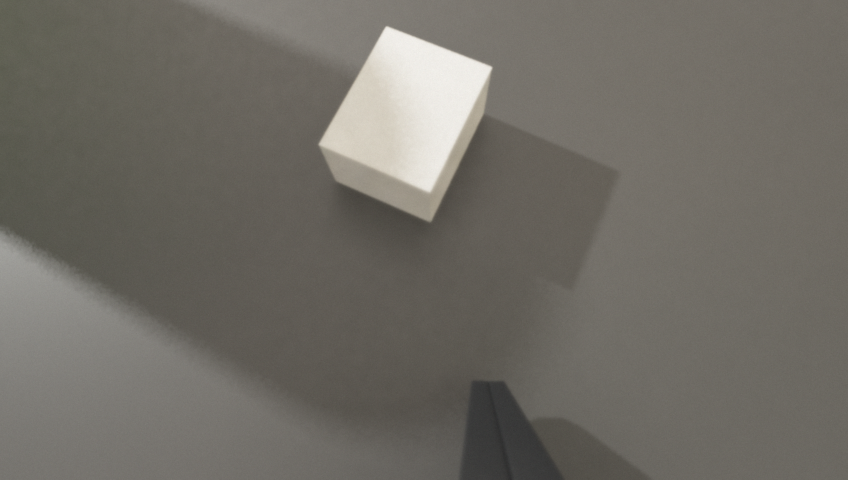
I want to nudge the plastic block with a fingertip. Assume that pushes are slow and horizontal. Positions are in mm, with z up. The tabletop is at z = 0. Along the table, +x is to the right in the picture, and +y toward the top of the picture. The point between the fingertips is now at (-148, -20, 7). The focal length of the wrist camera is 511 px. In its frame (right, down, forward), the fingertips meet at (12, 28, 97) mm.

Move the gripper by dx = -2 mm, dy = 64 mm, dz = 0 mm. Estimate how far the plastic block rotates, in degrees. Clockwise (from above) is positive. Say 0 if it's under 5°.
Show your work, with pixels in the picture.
The push goes from (486, 389) to (465, 93).
In the picture, it goes mostly up.
The center of mass is at (409, 127). Projected to the push's height, it's at (409, 132).
The push's line passes right of the center of mass.
Pushing up, right of the center of mass, turns it counterclockwise.
Answer: -20

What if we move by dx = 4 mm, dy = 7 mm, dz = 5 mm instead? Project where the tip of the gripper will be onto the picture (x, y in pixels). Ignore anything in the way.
(510, 350)
